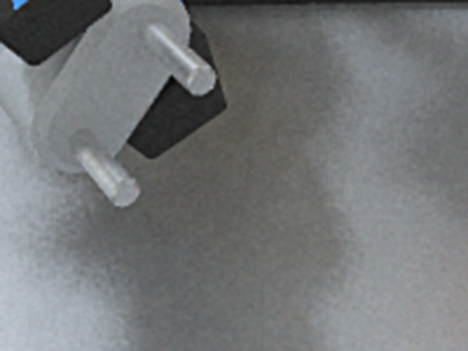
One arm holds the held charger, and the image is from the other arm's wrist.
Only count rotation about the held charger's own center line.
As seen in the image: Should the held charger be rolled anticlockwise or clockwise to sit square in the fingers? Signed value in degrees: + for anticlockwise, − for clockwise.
-10
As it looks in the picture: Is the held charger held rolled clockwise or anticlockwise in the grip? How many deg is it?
10° anticlockwise
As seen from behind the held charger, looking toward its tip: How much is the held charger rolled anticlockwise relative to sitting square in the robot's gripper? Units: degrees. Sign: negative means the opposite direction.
-10
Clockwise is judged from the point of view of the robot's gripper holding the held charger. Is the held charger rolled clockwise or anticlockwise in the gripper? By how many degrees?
10° clockwise
